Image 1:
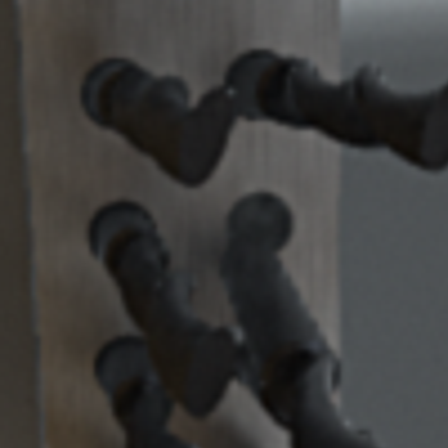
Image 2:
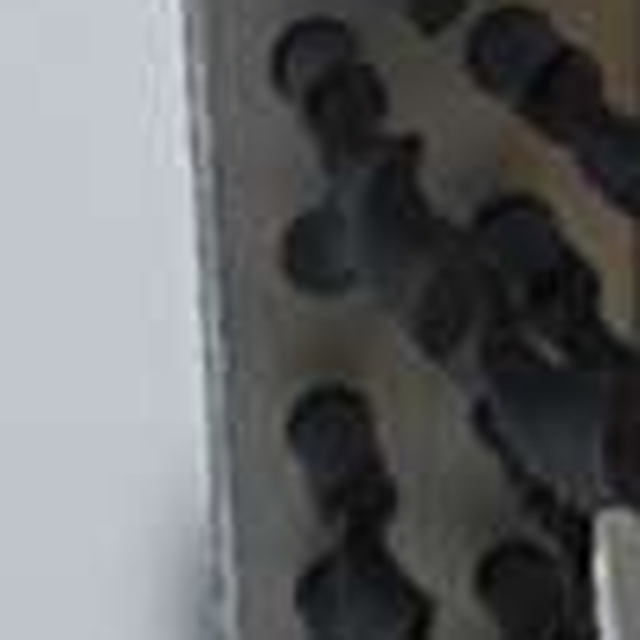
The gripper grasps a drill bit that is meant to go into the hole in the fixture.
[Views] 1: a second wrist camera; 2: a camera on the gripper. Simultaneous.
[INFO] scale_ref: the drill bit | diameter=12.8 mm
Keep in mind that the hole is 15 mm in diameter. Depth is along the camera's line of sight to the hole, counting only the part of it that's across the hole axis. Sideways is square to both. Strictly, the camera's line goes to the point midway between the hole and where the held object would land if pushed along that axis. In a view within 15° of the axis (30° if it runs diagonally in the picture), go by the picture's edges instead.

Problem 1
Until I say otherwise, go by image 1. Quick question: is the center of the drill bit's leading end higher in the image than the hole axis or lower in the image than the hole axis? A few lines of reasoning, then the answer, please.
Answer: Leading end at (248, 265), hole at (259, 225)
Gap along the axis ≈ 6.4 mm
Pushed straight in, it lands at (241, 259)
Its miss has a component of 33.6 px toward the bottom of the picture
Scale that way ≈ 4.54 px/mm
Offset = 33.6 / 4.54 = 7.4 mm
=> lower
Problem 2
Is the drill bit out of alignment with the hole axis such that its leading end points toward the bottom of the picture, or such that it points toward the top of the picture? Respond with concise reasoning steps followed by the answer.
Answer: Leading end at (248, 265)
50 mm back along its center line: (294, 363)
If it were straight, that would be at (321, 332)
The difference has a component of 31.9 px toward the bottom of the picture
At about 5.84 px/mm, that's 31.9 / 5.84 = 5.5 mm
Its rear end leans asin(5.5 / 50) = 6° that way, so its leading end points toward the top of the picture
=> up
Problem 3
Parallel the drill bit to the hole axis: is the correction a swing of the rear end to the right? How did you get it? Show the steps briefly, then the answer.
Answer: Leading end at (248, 265)
50 mm back along its center line: (294, 363)
If it were straight, that would be at (321, 332)
The difference has a component of 24.3 px to the left
At about 6.01 px/mm, that's 24.3 / 6.01 = 4.0 mm
Its rear end leans asin(4.0 / 50) = 5° that way, so its leading end points to the right
=> yes
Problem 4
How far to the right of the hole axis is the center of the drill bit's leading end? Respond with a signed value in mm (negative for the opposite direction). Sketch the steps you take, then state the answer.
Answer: Leading end at (248, 265), hole at (259, 225)
Gap along the axis ≈ 6.4 mm
Pushed straight in, it lands at (241, 259)
Its miss has a component of 16.8 px to the left
Scale that way ≈ 4.58 px/mm
Offset = 16.8 / 4.58 = 3.7 mm
=> -3.7
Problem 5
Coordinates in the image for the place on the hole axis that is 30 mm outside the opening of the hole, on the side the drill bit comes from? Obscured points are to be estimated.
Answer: (299, 254)
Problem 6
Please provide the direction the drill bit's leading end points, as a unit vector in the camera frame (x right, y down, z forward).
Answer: [0.03, -0.33, 0.94]
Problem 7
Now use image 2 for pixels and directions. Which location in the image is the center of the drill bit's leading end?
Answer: (356, 219)
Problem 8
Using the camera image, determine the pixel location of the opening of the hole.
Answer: (325, 251)
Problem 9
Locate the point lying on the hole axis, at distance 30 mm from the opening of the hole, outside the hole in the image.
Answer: (355, 327)
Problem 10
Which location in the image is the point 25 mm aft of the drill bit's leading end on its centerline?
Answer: (400, 259)
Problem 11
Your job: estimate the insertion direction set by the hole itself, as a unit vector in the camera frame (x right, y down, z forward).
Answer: [-0.05, -0.22, 0.97]
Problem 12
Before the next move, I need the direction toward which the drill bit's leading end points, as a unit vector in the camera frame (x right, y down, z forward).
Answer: [-0.13, -0.11, 0.99]
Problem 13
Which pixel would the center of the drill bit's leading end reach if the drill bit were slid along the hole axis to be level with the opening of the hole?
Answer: (349, 206)
